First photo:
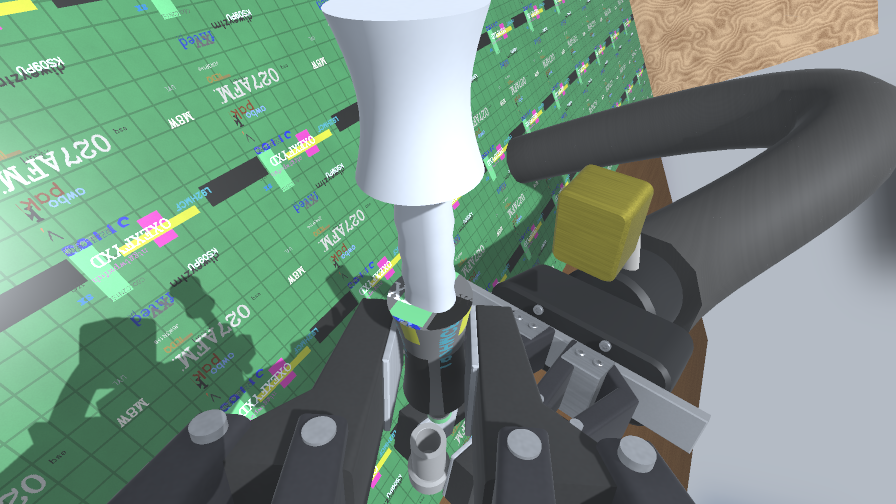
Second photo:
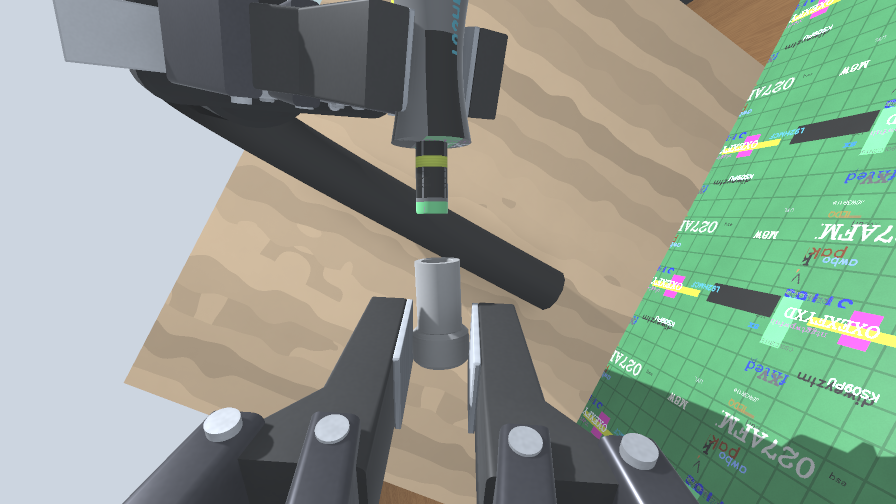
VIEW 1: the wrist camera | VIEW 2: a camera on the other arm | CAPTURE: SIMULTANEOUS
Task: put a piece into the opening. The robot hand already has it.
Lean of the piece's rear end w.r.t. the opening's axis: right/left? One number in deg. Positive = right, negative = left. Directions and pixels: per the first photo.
-2

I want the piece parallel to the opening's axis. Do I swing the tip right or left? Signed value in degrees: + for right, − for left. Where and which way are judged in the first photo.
-2

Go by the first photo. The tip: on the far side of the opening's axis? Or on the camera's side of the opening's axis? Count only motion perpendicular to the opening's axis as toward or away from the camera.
far side
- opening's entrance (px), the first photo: [428, 440]
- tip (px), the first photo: [439, 412]
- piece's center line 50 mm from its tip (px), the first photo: [429, 283]
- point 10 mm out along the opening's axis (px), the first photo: [427, 423]
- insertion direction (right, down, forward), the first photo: [-0.01, 0.75, 0.67]
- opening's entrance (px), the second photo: [437, 260]
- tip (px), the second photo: [432, 213]
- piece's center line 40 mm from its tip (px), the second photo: [430, 17]
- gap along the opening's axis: 10.9 mm
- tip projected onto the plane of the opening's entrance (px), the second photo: [434, 263]
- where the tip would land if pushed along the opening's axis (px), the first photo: [439, 430]

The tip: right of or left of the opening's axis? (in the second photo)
left

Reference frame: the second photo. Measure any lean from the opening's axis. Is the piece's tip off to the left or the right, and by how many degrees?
The left, 2°

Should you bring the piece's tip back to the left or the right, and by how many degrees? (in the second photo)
The right, 2°
